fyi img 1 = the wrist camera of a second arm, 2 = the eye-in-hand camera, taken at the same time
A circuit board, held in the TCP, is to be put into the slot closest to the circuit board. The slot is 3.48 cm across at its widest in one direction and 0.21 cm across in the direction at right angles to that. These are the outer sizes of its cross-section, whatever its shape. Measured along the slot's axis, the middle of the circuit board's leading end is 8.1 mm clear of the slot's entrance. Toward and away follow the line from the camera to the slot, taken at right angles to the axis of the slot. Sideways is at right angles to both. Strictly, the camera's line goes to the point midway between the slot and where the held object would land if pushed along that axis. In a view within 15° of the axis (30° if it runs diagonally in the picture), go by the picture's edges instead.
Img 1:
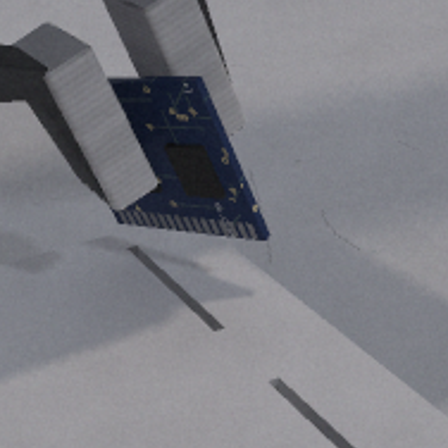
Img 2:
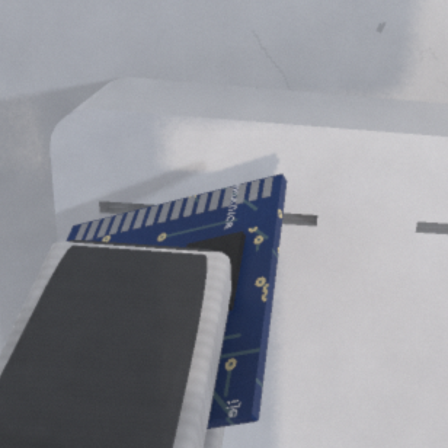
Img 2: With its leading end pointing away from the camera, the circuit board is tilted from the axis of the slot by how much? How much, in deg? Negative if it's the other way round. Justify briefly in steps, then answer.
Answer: Leading end at (176, 203)
10 mm back along its center line: (159, 259)
If it were straight, that would be at (158, 238)
The difference has a component of 23.4 px further from the camera
At about 6.62 px/mm, that's 23.4 / 6.62 = 3.5 mm
Its rear end leans asin(3.5 / 10) = 20° that way, so its leading end points nearer to the camera
So: -20
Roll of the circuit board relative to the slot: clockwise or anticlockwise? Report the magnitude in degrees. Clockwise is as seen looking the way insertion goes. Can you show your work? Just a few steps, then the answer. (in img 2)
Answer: Across its leading end, its midline runs from (76, 227) to (285, 176)
Matched to the slot, that would run from (54, 193) to (294, 212)
So it's rolled about 26° anticlockwise
So: anticlockwise, 26 deg
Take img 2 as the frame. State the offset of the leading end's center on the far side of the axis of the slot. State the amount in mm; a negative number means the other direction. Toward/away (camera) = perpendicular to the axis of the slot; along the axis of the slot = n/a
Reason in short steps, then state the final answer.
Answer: Img 2: leading end at (176, 203), slot at (210, 214)
Img 1: leading end at (190, 229), slot at (172, 285)
Let g be the gap along the axis, d the offset away from img 2's camera, and s the offset to the right in img 2
s ≈ -5.3 mm
In img 2 it looks 0.0 mm out along the axis: 0.49 g + 0.87 d + 0.05 s = 0.0
In img 1 it looks 9.9 mm out along the axis: 0.87 g - 0.05 d - 0.5 s = 9.9
Solving: g = 8.1 mm, d = -4.3 mm
So: -4.3
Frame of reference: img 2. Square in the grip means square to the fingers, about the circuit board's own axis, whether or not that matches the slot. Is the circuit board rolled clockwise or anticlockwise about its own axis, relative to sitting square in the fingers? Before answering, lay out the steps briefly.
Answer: Across its leading end, its midline runs from (76, 227) to (285, 176)
Square in the fingers, that would run from (54, 193) to (294, 212)
So it's rolled about 26° anticlockwise
So: anticlockwise
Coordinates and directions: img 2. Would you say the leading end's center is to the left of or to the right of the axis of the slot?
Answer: left
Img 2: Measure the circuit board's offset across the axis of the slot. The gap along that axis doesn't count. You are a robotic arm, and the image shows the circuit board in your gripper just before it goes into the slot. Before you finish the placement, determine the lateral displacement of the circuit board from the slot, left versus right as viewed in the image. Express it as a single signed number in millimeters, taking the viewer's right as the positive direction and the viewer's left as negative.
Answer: -5.3 mm
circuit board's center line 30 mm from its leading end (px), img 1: (123, 93)
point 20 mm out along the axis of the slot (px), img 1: (167, 183)
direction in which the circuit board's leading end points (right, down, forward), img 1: [0.44, 0.69, 0.57]
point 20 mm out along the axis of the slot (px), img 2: (183, 286)
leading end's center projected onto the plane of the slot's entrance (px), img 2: (187, 180)
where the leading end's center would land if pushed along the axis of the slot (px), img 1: (191, 268)
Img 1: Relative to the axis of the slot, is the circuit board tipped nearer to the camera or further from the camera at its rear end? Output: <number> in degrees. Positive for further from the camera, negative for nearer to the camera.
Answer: -9
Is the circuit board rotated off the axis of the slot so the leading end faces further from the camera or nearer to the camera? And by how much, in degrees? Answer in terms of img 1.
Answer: further, 9 deg
